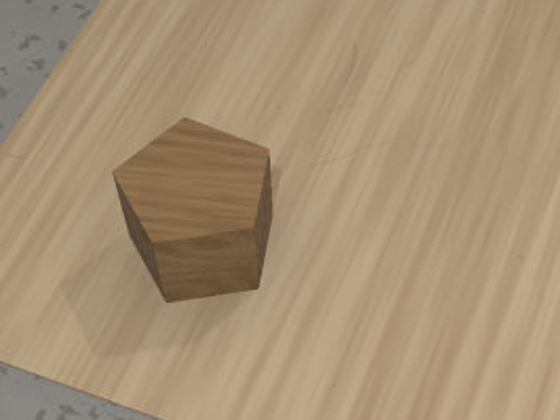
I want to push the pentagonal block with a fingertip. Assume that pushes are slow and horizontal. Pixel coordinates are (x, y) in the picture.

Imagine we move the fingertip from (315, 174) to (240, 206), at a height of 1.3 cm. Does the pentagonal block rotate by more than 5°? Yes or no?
No
